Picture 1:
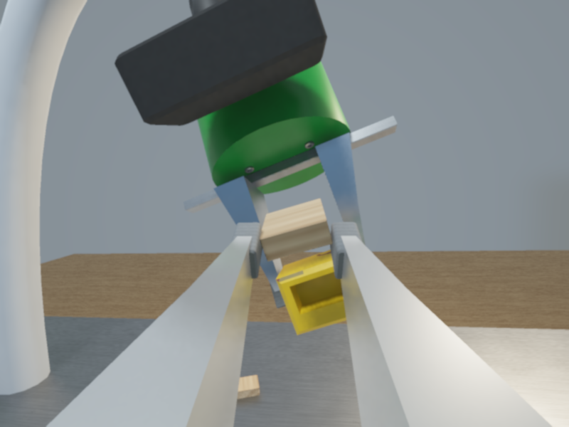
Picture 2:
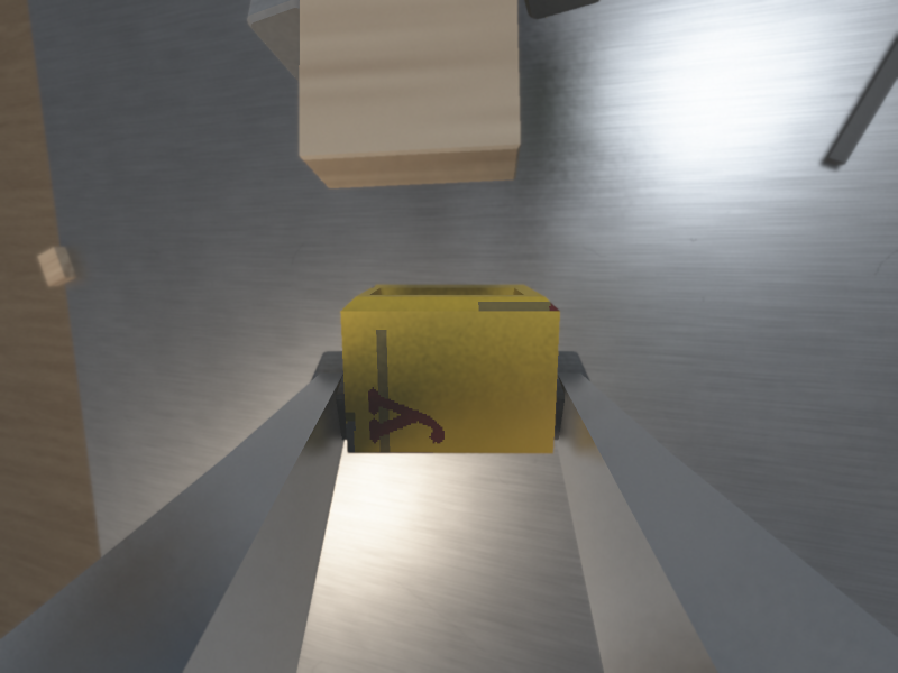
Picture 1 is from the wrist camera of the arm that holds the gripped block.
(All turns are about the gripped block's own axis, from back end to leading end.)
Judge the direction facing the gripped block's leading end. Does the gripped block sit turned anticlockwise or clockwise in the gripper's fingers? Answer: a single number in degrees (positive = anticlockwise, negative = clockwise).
-17
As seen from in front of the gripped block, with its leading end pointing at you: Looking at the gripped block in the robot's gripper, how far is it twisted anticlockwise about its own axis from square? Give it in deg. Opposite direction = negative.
-17
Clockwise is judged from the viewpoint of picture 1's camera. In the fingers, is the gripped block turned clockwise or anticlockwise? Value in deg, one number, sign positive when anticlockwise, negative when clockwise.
17
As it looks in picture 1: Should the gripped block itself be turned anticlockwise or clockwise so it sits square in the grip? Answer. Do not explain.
clockwise
